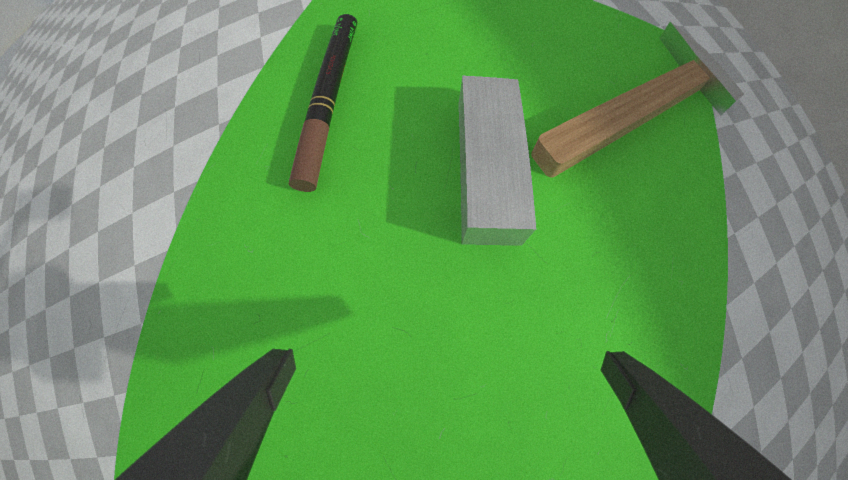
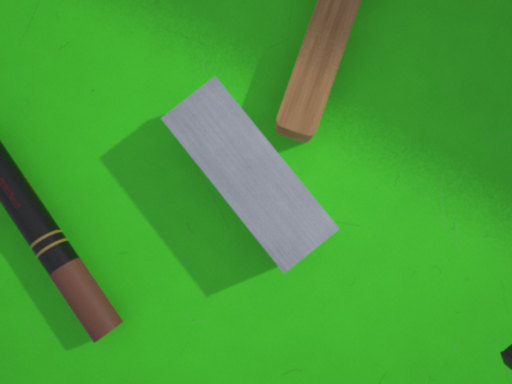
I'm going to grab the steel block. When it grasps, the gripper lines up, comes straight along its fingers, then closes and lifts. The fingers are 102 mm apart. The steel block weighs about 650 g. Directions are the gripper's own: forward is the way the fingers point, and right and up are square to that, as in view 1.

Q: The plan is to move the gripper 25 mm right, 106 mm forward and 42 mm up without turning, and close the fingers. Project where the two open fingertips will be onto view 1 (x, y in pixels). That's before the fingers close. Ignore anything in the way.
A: [396, 179] and [574, 186]

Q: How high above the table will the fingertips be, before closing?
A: 6 mm

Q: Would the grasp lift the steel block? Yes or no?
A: Yes
